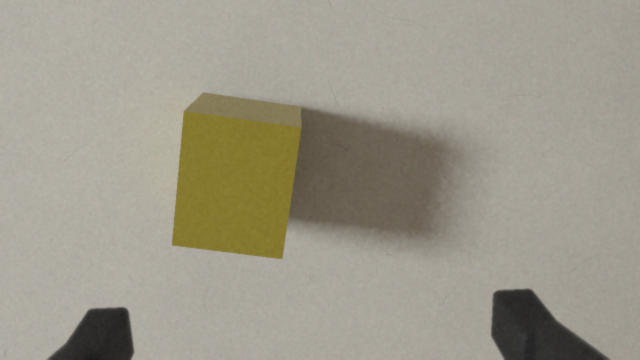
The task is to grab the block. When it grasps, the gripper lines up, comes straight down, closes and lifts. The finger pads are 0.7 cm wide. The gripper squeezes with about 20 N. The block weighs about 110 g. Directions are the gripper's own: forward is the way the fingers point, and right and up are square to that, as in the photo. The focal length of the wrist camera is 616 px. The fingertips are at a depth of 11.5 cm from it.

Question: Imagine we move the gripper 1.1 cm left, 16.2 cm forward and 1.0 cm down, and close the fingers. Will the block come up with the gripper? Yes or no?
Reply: No
